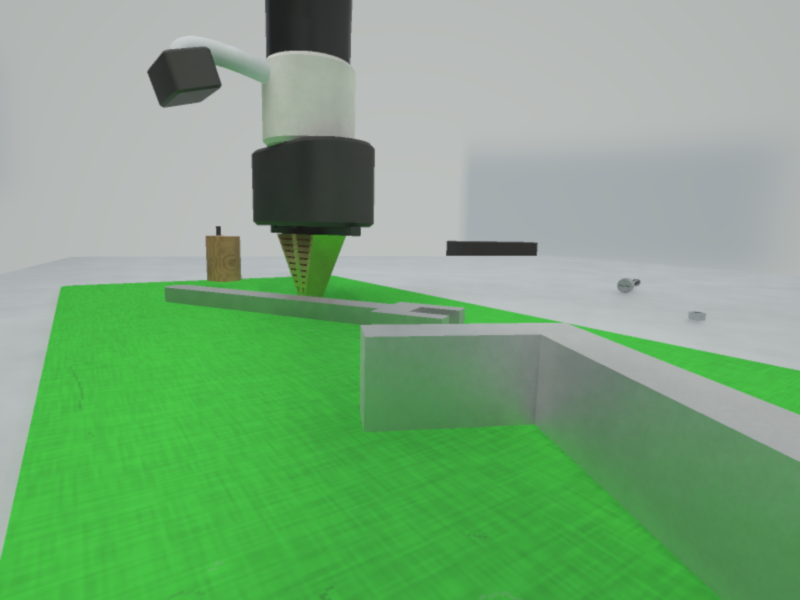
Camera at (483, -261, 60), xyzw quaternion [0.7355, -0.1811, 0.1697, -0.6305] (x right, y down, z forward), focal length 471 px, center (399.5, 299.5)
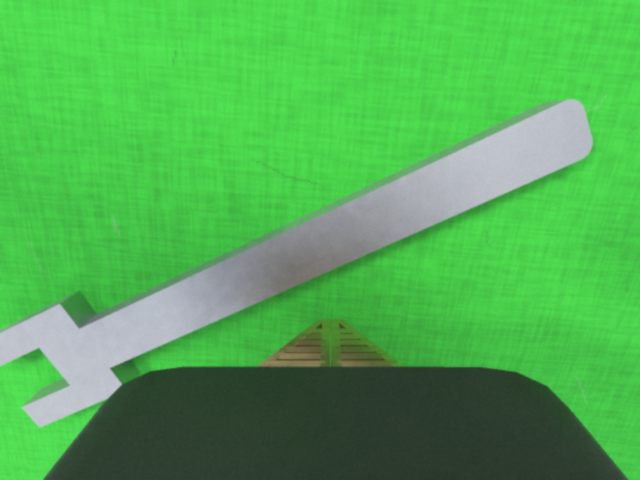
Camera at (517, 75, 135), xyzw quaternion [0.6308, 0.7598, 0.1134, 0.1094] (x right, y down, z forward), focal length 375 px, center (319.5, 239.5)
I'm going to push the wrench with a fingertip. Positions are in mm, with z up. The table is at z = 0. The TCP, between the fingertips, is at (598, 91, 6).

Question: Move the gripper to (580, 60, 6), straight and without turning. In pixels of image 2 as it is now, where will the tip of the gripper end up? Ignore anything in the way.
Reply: (258, 281)

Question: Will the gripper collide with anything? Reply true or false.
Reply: true

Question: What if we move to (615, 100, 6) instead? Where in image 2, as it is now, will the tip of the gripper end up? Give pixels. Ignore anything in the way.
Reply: (343, 374)
